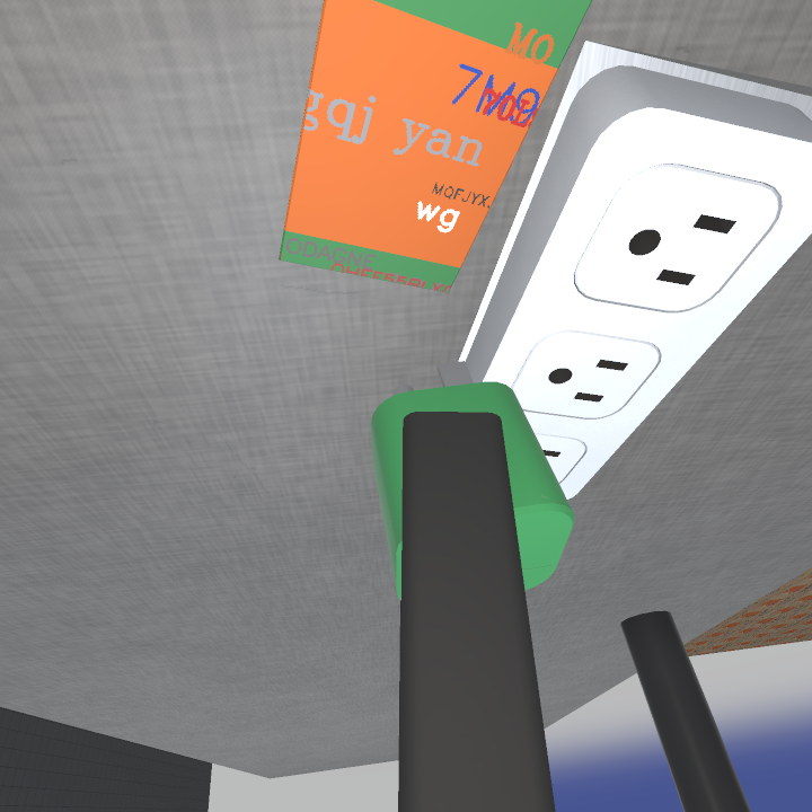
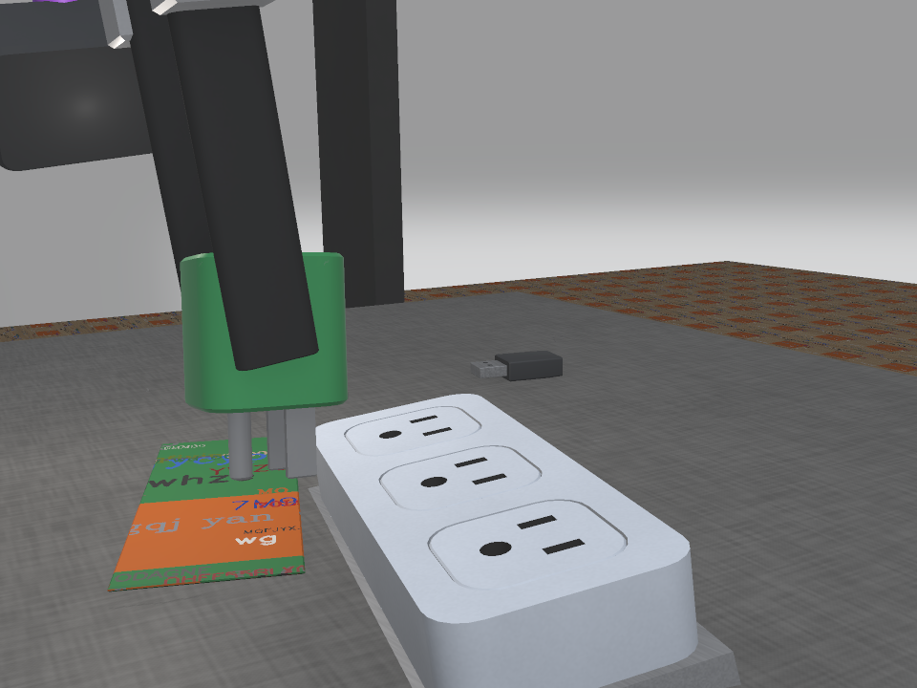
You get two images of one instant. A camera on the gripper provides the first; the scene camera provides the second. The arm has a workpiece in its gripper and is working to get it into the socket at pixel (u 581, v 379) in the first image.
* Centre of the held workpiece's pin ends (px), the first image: (427, 387)
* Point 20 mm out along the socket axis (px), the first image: (598, 442)
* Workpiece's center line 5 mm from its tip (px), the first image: (432, 402)
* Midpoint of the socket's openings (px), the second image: (458, 475)
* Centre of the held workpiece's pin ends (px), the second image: (268, 475)
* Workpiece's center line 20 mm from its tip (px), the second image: (265, 381)
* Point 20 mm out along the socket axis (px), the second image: (446, 391)
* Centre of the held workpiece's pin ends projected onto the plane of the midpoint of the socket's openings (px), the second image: (277, 520)
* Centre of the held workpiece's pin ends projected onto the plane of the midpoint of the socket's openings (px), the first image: (426, 356)

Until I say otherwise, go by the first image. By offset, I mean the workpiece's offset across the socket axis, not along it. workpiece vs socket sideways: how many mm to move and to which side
37.1 mm, right

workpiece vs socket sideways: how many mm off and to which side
37.1 mm, left

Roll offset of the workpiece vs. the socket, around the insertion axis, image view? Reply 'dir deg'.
ccw 10.4

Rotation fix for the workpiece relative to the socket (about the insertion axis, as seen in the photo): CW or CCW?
CW

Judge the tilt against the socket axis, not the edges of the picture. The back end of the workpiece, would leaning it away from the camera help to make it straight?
Yes

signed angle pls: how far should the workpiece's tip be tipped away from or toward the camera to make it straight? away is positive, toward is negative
-3.9°

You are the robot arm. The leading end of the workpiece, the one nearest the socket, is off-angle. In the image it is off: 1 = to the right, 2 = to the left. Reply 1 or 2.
2

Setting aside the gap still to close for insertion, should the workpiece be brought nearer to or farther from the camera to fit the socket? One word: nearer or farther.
farther

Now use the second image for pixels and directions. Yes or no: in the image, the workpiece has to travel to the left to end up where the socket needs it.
No

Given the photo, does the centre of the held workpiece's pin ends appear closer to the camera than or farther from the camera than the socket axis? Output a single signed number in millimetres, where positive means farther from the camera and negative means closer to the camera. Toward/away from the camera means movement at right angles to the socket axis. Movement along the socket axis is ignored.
-6.7

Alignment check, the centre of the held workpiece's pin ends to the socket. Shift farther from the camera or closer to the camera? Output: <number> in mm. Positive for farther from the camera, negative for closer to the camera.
6.7
